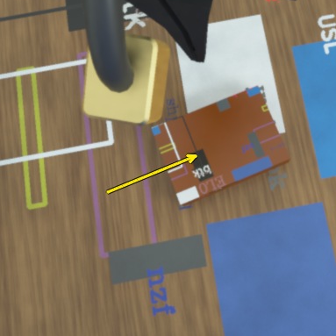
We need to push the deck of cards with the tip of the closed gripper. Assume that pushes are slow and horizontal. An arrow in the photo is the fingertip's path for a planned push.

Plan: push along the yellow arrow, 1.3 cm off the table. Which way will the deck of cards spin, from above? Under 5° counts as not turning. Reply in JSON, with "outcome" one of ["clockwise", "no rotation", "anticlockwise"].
{"outcome": "no rotation"}
